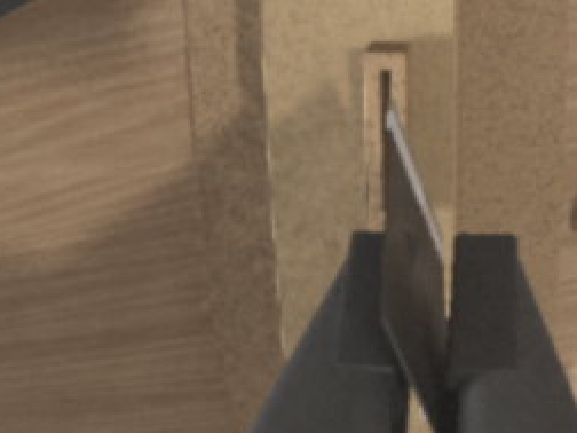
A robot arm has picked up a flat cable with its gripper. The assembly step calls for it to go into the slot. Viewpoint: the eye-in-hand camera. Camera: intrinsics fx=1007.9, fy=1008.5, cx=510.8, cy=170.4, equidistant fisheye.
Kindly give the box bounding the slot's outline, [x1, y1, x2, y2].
[380, 69, 392, 212]
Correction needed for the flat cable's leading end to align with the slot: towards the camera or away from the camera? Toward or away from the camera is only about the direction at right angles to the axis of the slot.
away
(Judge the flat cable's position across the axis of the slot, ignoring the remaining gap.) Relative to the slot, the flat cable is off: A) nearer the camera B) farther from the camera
A
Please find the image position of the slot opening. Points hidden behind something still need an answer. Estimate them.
[386, 142]
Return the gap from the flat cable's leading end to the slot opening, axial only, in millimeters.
19.7
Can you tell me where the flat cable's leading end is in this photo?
[416, 170]
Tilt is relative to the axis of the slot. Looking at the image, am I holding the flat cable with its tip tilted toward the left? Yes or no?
Yes
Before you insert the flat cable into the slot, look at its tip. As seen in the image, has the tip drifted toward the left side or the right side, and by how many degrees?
The left side, 7 degrees
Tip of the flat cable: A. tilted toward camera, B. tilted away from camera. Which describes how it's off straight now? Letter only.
A
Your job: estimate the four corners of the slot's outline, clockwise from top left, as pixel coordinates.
[380, 69], [390, 70], [392, 212], [383, 212]
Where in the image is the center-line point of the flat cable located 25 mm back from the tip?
[417, 254]
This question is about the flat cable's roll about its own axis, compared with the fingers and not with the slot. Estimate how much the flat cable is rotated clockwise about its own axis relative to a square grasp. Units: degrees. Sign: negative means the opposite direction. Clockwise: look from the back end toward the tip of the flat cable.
-17
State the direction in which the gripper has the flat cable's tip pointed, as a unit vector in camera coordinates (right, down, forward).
[-0.09, -0.46, 0.88]
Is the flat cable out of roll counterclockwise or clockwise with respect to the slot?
counterclockwise
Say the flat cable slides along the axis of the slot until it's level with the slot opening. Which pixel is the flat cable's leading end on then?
[425, 131]
